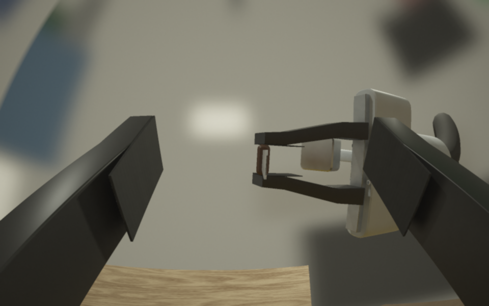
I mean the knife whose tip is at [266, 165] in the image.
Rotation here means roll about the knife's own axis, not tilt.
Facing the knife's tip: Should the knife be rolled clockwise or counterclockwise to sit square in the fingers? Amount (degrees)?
0°
